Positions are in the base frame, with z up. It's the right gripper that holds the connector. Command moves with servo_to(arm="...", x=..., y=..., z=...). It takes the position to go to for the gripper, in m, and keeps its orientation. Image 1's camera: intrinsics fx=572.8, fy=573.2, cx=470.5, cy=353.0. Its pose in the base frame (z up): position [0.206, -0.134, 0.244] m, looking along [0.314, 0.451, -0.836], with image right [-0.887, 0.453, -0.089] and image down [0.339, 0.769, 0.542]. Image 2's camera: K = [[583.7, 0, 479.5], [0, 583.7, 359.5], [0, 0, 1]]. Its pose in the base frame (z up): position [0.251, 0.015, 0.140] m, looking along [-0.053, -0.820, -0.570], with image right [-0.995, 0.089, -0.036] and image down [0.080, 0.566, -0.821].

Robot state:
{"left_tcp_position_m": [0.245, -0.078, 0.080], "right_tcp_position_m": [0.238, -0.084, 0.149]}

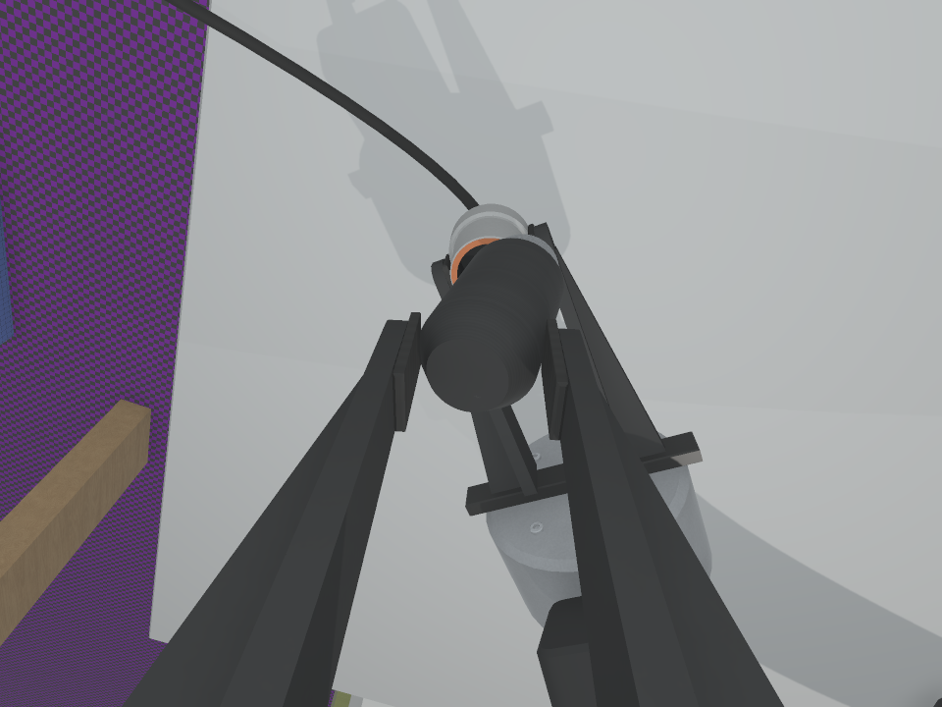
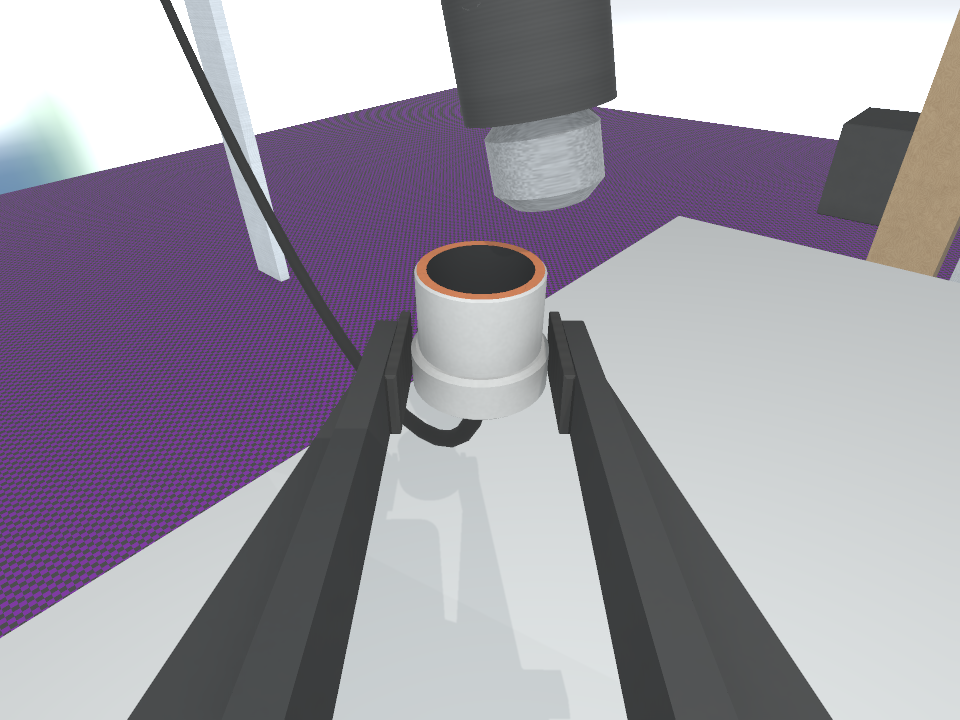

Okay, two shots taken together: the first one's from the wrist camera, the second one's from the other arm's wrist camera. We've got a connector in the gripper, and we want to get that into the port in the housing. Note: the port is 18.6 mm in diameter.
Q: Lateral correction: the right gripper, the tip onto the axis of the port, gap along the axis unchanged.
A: servo_to(arm="right", x=0.250, y=-0.081, z=0.149)
